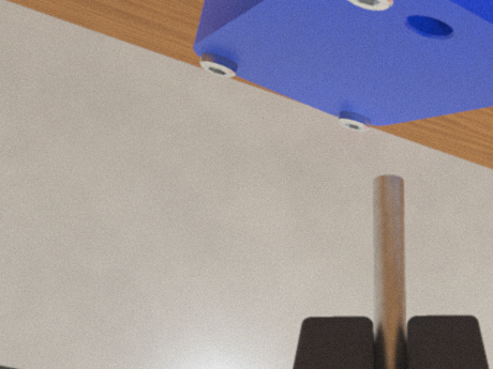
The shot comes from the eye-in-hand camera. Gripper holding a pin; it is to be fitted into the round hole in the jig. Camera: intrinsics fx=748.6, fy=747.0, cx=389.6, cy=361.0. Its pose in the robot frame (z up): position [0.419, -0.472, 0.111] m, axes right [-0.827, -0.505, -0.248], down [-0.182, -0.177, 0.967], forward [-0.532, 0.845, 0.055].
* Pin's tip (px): (388, 181)
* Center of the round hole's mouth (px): (429, 27)
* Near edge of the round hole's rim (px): (431, 18)
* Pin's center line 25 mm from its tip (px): (390, 362)
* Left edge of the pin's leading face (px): (372, 180)
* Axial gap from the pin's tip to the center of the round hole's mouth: 18.9 mm
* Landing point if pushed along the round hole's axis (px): (423, 43)
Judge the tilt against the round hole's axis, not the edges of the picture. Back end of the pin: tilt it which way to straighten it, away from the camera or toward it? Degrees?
Away from the camera, 15.2°
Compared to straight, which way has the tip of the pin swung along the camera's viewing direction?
Away from the camera
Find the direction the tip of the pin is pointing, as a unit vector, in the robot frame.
[0.09, 0.34, -0.94]
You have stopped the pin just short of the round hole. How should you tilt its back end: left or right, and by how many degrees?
Left, 13.9°
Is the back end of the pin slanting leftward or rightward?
It slants rightward.
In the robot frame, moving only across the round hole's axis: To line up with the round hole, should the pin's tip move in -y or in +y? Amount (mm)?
-y, 5.0 mm
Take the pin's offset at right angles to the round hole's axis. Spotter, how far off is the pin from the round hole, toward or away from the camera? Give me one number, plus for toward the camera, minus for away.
-5.6 mm
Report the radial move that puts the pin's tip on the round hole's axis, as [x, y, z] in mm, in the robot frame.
[2.5, -5.0, 0.0]
